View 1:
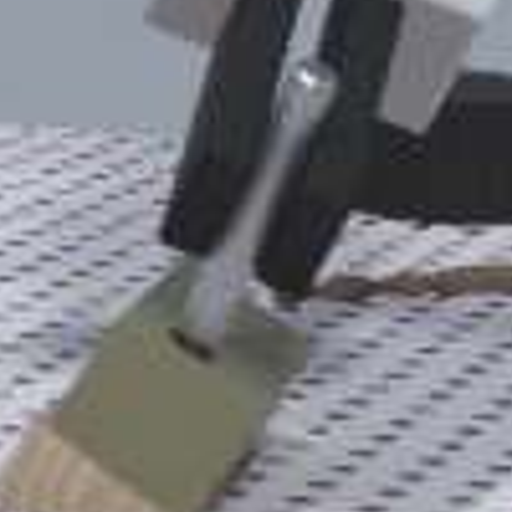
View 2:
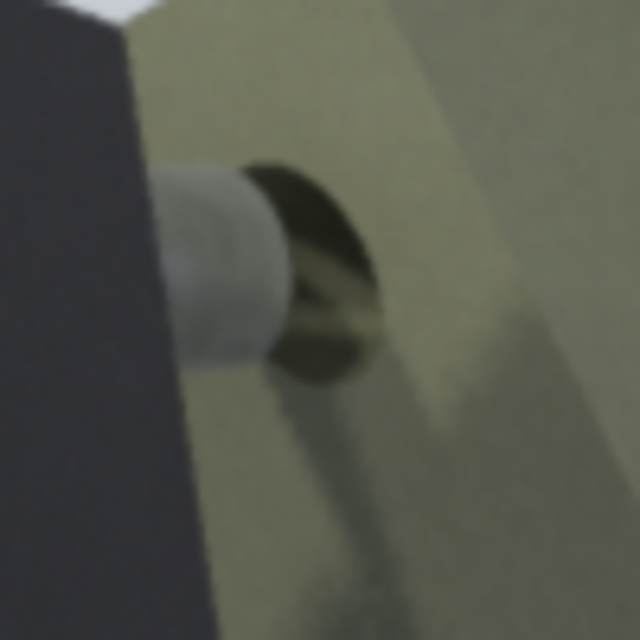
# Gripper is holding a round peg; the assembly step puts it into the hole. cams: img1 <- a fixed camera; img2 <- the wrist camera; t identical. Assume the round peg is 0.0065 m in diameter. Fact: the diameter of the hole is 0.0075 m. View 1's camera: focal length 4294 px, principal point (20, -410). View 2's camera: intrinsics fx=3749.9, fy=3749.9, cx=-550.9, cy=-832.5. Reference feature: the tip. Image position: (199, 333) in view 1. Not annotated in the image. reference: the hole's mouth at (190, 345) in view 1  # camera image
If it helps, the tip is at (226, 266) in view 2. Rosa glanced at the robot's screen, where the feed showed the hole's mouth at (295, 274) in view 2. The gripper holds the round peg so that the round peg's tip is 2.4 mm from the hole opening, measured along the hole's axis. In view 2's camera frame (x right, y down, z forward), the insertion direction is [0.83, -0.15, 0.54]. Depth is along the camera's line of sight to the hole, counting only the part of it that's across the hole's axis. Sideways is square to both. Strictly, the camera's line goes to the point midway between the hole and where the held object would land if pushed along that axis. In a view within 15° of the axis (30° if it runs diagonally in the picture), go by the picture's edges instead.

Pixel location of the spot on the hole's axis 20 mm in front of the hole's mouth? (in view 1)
(270, 227)

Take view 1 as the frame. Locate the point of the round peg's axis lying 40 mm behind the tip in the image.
(308, 89)

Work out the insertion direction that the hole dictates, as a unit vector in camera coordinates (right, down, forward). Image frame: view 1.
[-0.54, 0.83, 0.16]

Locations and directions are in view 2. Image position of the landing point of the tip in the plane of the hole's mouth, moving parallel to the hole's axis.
(278, 244)

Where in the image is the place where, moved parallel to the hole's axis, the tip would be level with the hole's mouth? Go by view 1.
(189, 347)

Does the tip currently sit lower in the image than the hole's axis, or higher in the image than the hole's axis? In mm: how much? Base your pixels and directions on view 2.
Higher, 1.1 mm

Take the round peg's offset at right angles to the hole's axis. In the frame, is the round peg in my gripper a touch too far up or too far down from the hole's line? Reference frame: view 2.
up

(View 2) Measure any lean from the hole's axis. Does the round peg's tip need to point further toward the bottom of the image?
No

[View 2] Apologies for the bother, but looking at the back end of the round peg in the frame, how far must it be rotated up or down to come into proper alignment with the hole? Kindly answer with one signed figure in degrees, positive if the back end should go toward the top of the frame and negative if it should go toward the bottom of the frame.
-13°

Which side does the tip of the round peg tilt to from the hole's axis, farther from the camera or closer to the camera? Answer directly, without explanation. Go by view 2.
Farther

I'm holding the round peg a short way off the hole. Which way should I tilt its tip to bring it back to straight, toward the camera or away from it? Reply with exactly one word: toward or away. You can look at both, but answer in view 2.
toward

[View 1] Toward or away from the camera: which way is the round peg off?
Toward the camera
